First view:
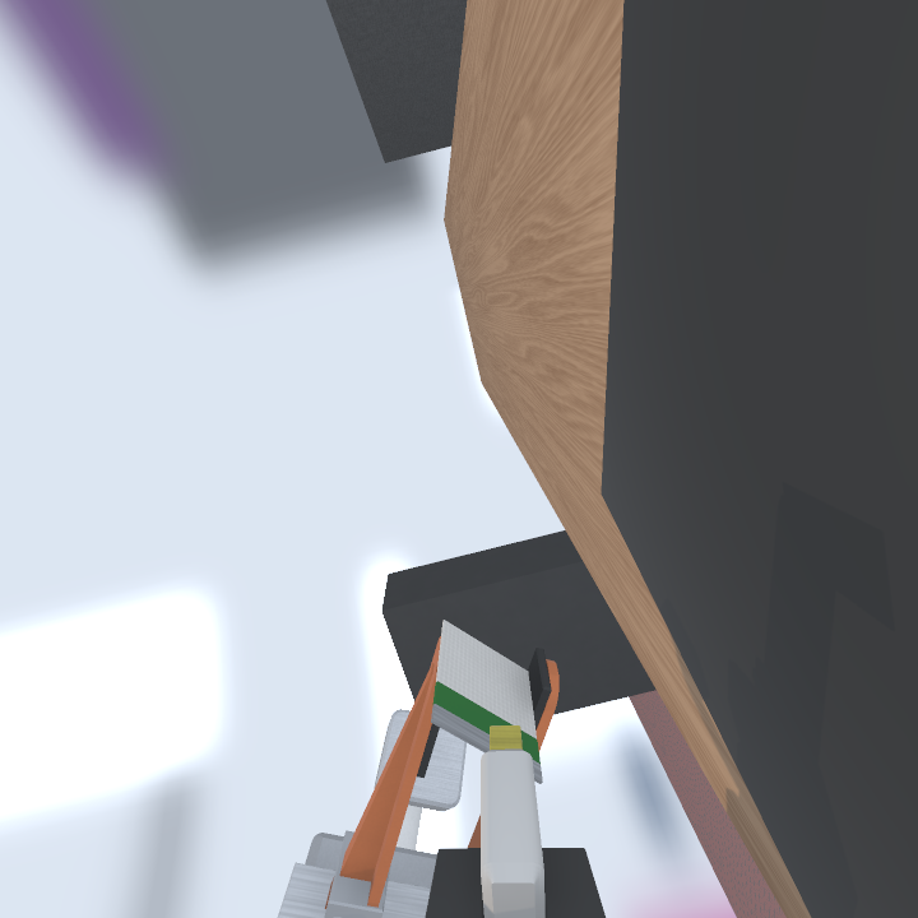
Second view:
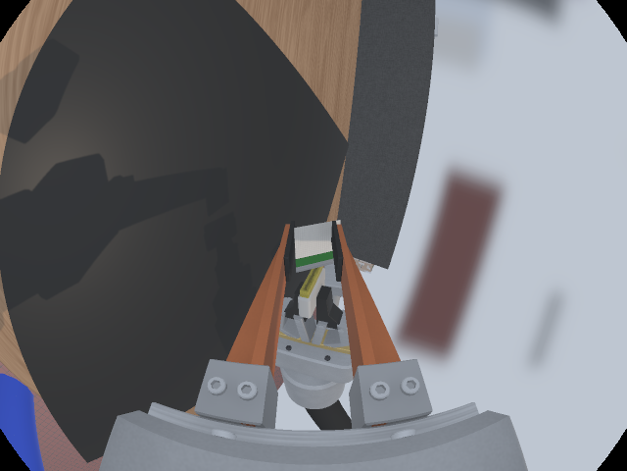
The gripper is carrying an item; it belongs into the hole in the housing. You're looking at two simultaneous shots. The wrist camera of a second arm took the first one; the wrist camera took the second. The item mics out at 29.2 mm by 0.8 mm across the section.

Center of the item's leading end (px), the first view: (488, 753)
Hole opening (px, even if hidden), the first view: (508, 789)
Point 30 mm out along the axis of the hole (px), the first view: (502, 670)
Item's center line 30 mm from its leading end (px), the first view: (486, 648)
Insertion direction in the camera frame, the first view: [-0.04, 0.31, -0.95]
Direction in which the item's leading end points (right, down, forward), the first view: [-0.03, 0.33, -0.94]
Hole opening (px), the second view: (312, 275)
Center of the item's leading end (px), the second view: (317, 267)
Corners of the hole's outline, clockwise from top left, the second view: (317, 262), (320, 262), (306, 290), (303, 289)
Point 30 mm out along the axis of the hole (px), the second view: (311, 235)
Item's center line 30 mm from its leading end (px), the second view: (318, 224)
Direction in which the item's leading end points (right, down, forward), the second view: [0.00, 0.88, 0.47]
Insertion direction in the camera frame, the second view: [0.01, 0.88, 0.48]
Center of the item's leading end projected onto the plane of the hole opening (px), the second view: (317, 276)
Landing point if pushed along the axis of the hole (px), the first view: (488, 790)
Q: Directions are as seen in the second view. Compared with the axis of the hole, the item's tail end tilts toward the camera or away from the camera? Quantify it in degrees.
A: Away, 1°
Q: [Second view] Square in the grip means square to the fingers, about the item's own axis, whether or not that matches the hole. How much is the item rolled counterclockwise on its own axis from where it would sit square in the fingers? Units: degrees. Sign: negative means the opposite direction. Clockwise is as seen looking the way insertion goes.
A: 22
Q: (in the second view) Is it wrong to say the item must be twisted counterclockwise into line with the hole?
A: No
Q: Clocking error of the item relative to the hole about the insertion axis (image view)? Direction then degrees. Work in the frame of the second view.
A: CW 50 deg
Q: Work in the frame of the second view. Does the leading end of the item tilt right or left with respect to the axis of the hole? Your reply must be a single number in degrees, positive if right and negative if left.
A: -1
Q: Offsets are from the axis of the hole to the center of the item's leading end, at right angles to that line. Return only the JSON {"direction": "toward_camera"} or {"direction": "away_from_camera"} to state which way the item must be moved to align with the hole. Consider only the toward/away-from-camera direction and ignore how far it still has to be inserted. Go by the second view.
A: {"direction": "away_from_camera"}
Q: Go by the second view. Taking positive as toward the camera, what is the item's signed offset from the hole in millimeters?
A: +1.2 mm
